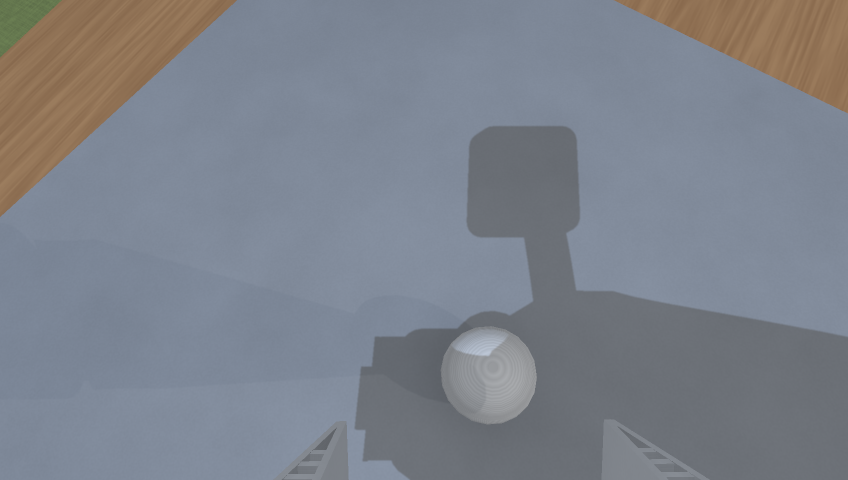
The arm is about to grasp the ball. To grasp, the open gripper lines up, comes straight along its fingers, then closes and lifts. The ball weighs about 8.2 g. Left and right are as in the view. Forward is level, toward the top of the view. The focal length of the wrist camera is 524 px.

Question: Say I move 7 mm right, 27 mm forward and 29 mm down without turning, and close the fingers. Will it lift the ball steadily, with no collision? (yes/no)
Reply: yes
